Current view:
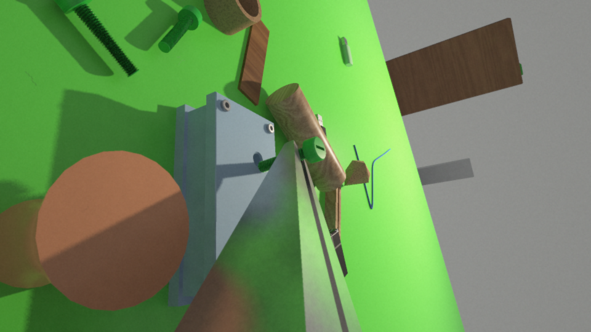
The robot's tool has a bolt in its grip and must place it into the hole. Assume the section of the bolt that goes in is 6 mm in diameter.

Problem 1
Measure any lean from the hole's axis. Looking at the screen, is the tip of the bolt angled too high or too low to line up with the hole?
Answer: Too low
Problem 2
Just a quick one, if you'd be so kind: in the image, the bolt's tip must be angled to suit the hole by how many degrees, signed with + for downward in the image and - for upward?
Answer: -4°
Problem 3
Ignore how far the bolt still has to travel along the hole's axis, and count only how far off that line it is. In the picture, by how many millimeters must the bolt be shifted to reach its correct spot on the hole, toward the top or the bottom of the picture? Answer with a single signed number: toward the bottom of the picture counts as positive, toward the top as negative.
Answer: -4.3 mm
